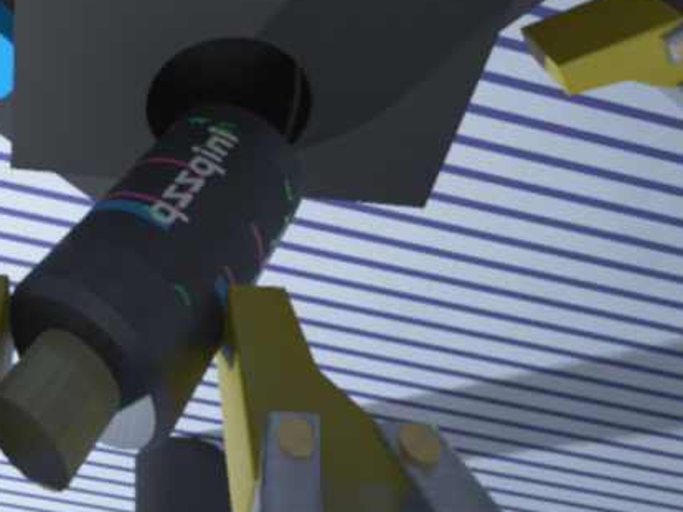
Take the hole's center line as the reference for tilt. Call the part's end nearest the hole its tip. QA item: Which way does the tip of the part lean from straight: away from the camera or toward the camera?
The tip leans 11° away from the camera.
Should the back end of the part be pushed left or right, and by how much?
Right, 30°
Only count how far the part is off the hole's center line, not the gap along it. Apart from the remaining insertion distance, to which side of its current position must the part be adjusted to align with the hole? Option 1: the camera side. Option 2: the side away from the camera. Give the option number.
1
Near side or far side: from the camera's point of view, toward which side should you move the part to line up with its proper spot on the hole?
Near side
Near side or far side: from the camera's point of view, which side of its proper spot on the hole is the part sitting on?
Far side
